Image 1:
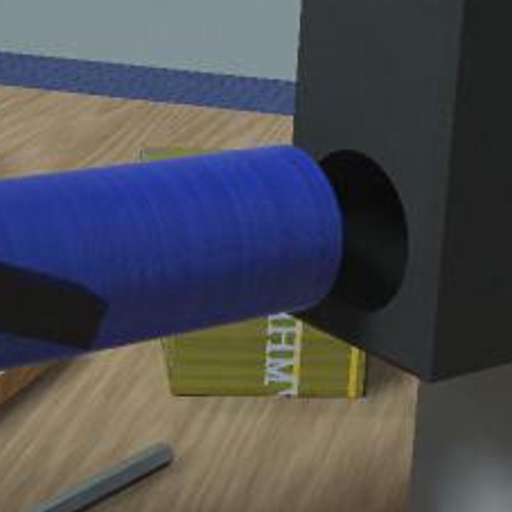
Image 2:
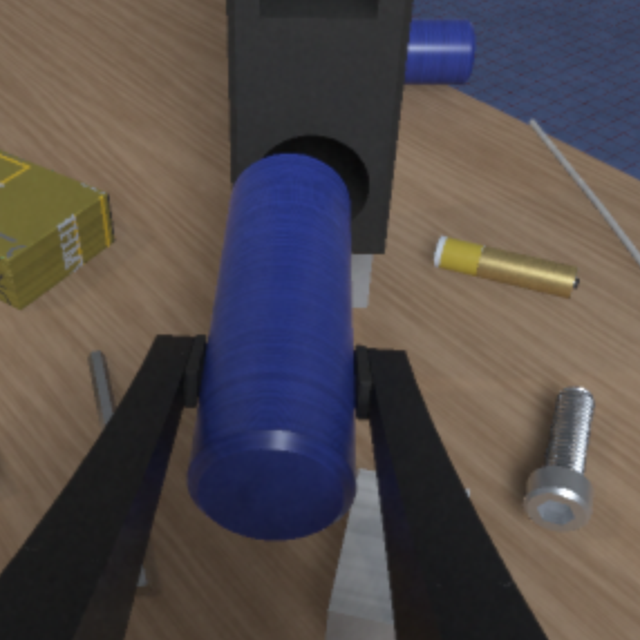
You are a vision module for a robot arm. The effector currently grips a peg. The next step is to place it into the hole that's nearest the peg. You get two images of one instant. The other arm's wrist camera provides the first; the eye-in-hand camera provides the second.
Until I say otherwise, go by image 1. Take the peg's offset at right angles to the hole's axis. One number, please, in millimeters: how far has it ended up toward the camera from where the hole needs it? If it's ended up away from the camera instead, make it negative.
-4 mm
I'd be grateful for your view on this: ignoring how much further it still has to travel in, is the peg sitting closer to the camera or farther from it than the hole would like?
farther
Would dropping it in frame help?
Yes
